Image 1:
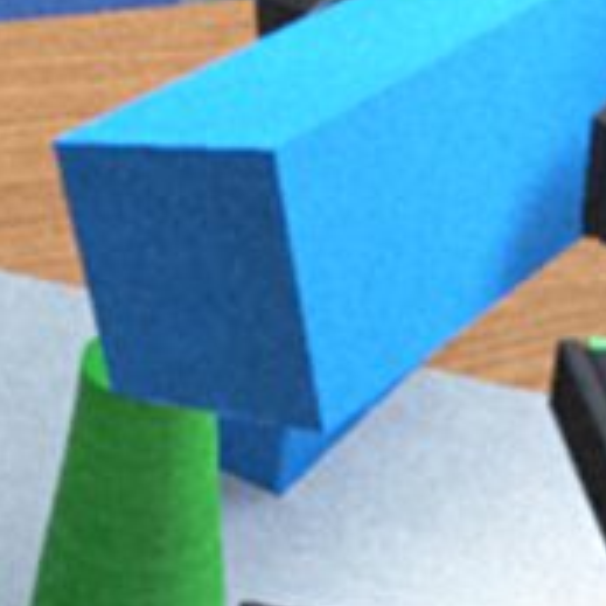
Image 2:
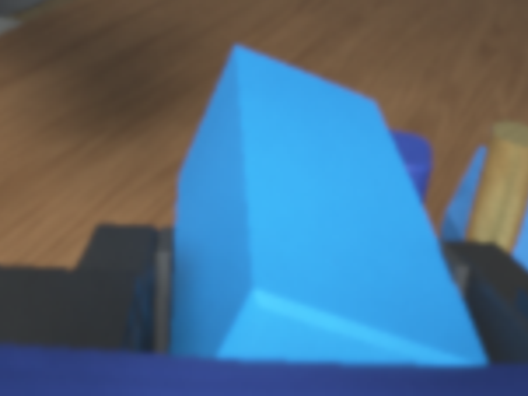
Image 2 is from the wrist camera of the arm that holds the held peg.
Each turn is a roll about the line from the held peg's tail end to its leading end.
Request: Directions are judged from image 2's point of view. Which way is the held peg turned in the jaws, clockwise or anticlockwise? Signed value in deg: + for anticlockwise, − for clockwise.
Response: -19

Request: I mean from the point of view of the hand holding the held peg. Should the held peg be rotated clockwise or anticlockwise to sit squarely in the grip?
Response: anticlockwise

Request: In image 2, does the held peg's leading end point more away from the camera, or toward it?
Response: away

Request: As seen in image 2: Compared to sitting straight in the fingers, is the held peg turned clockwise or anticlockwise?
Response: clockwise

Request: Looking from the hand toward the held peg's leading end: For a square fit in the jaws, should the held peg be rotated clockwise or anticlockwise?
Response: anticlockwise
